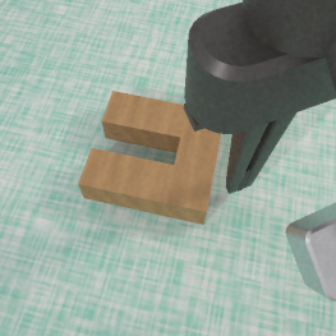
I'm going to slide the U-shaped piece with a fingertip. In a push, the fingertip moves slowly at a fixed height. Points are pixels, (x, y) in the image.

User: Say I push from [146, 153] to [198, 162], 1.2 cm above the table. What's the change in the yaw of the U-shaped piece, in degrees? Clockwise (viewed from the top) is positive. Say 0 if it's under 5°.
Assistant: 0
